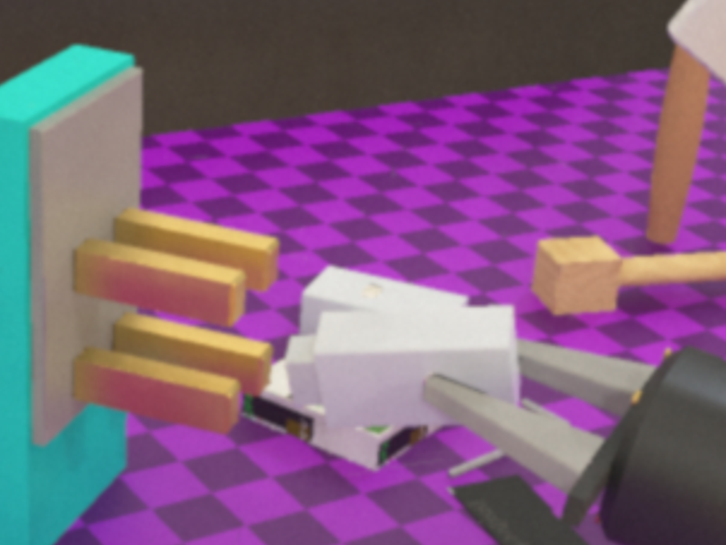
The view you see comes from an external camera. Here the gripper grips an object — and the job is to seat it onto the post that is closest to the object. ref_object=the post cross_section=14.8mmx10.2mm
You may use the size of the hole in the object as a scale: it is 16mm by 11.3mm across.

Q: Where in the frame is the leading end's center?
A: (292, 371)
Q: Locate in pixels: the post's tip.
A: (267, 371)
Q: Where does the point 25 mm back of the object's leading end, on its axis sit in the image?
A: (367, 369)
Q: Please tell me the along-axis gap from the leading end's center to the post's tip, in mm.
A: 7 mm
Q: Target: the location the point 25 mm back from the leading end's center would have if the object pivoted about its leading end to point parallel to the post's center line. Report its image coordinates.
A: (364, 387)
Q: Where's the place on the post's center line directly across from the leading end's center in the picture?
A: (286, 375)
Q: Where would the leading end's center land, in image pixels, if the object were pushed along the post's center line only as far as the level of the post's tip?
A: (273, 367)
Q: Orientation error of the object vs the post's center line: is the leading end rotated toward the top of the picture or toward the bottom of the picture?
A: down
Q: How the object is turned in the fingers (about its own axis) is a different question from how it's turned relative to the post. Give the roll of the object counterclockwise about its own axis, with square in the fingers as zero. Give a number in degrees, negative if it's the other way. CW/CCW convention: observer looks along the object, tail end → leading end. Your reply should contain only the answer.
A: +16
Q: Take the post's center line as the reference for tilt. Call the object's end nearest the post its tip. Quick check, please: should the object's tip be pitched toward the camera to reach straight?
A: No
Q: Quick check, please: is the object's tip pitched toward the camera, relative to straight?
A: Yes
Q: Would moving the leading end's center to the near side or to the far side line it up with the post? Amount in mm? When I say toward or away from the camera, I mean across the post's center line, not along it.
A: Hard to tell from this view: somewhere between 11 mm to the near side and 1 mm to the far side. A closer look or another angle would help.
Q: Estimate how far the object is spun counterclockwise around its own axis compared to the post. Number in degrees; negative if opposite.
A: +13
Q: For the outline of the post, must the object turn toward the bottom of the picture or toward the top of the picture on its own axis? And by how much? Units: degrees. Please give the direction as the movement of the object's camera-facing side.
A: up, 13°
